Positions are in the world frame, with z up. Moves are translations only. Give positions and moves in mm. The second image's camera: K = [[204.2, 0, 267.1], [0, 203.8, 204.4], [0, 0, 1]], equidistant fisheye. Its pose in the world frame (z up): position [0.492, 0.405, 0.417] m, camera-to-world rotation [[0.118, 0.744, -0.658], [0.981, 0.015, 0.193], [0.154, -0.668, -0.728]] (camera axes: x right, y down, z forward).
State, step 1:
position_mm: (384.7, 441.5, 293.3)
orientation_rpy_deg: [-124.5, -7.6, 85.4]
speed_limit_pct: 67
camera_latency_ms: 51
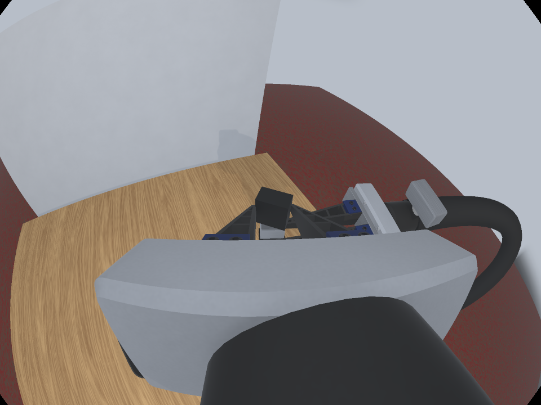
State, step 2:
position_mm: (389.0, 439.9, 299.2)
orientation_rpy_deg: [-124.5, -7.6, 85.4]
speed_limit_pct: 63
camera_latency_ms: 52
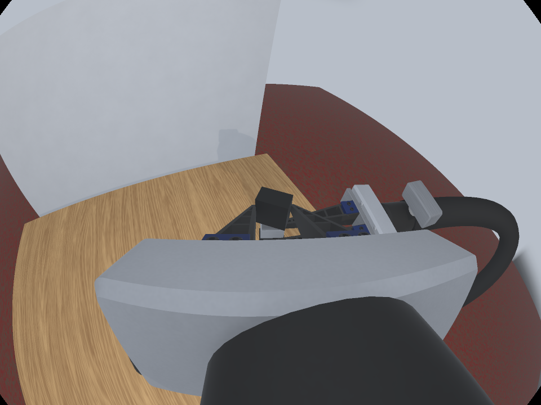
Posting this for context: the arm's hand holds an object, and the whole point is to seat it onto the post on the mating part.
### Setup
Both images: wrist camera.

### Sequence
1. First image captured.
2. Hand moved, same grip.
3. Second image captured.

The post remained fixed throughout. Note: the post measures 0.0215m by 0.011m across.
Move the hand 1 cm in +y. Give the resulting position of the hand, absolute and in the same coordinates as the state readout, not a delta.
(389.0, 449.9, 299.2)
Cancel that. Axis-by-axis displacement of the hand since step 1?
(4.3, -1.6, 5.9)
